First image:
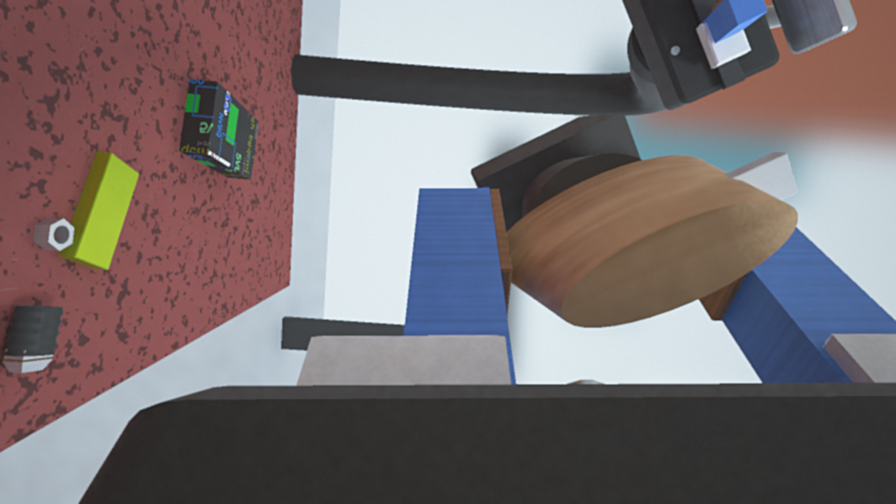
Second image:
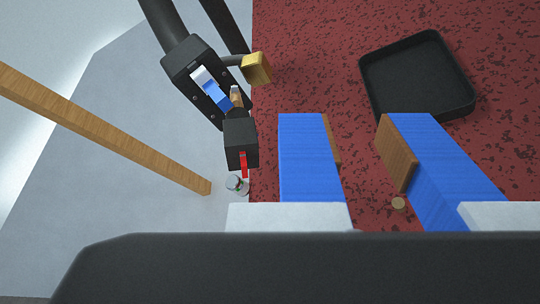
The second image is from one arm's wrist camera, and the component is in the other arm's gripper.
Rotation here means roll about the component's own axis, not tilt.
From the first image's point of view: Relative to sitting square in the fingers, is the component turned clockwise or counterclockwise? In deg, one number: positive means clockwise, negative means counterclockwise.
-25.5
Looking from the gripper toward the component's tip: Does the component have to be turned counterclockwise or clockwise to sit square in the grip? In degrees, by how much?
Clockwise, 25.5 degrees
